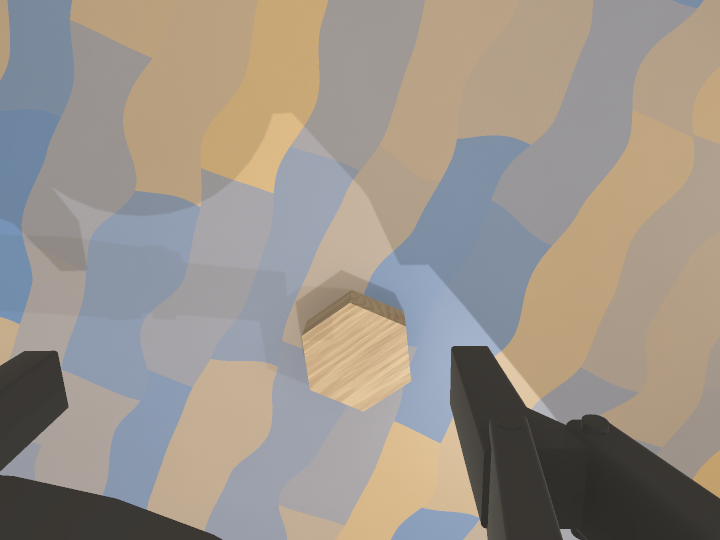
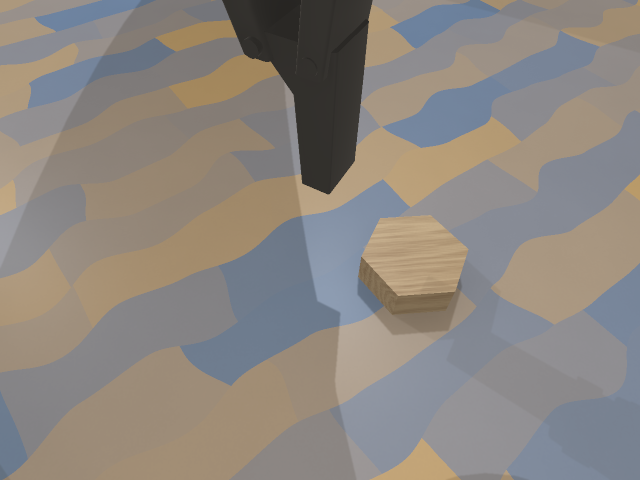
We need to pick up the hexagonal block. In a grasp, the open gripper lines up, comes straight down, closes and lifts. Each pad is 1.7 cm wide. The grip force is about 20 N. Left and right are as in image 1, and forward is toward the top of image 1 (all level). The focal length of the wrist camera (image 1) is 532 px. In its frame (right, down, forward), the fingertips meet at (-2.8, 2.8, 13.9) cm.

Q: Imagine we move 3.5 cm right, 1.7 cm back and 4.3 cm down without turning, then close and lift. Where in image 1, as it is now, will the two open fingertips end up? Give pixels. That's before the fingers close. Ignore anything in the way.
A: (237, 365) and (532, 362)

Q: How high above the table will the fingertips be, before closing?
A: 0.4 cm

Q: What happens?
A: It's held firmly, and lifts cleanly.

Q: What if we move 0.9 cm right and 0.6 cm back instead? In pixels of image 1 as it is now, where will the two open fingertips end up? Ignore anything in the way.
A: (101, 401) and (485, 398)

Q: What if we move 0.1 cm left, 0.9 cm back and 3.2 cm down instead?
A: (120, 358) and (432, 355)

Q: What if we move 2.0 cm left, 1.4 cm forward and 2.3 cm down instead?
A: (34, 298) and (374, 293)

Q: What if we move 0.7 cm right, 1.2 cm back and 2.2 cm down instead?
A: (132, 382) and (463, 379)
